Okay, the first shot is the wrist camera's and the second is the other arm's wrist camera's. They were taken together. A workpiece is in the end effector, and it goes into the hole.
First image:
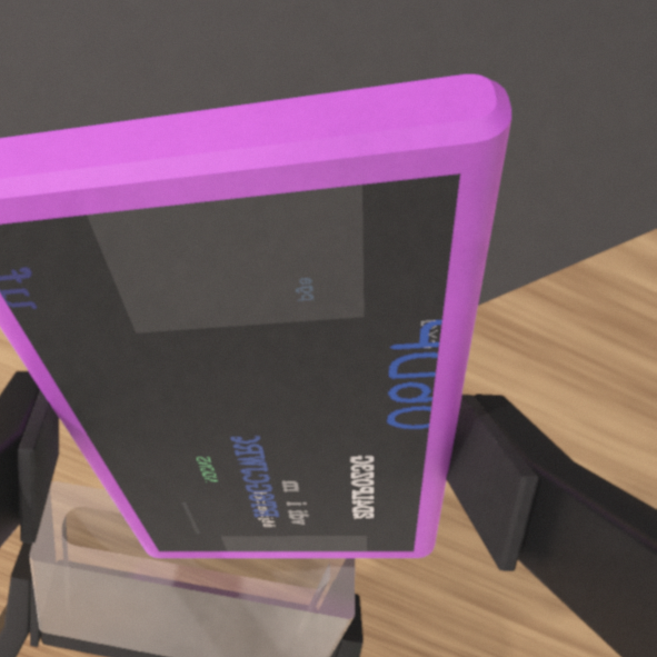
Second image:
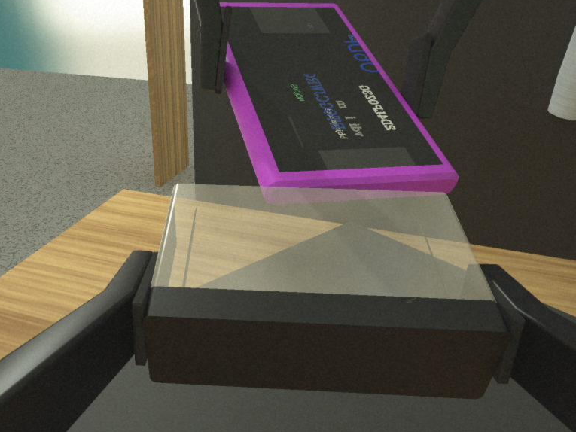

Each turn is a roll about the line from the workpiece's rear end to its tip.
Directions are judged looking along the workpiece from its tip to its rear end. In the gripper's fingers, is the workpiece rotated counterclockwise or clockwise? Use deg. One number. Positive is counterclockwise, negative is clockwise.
1
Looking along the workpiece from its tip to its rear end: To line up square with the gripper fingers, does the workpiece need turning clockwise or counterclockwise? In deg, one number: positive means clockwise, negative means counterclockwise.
1
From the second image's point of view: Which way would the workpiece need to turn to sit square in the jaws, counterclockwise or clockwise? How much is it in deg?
clockwise, 1°
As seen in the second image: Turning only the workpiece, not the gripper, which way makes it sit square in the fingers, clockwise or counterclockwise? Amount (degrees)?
clockwise, 1°
